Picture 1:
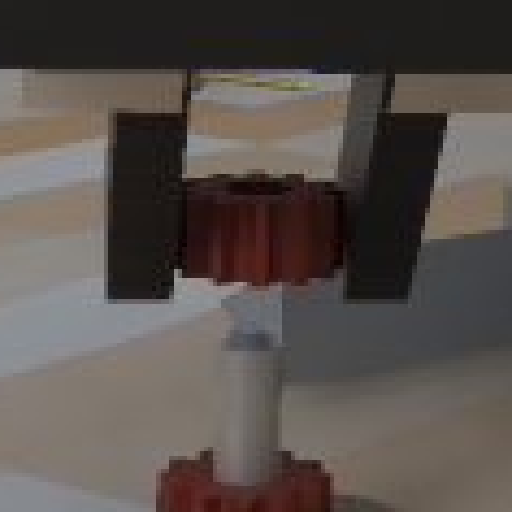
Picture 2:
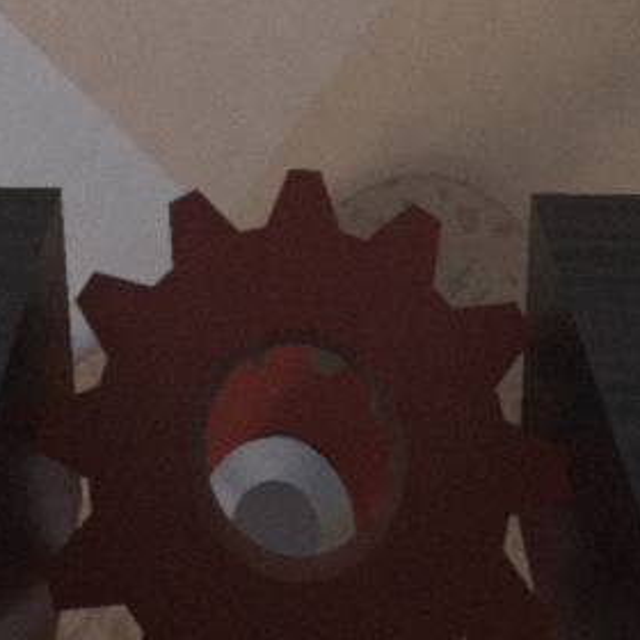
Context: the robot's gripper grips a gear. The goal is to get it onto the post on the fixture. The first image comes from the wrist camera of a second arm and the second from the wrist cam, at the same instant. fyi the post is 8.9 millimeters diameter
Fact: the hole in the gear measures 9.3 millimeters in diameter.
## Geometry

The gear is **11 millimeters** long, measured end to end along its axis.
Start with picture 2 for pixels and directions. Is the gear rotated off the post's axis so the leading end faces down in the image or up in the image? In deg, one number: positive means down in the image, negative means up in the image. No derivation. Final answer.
0

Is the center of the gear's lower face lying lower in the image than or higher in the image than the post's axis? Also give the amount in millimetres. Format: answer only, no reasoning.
4.2 mm higher

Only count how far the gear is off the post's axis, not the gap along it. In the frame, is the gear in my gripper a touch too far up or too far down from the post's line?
up
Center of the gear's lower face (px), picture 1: [257, 267]
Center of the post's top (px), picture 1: [249, 328]
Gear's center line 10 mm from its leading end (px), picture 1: [259, 193]
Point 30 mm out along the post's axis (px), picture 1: [254, 103]
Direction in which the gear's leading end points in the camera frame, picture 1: [-0.03, 1.00, 0.08]
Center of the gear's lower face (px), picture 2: [296, 445]
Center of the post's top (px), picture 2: [275, 532]
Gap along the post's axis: 7.2 mm
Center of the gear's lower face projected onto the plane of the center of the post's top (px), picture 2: [296, 444]
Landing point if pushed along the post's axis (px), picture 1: [255, 320]
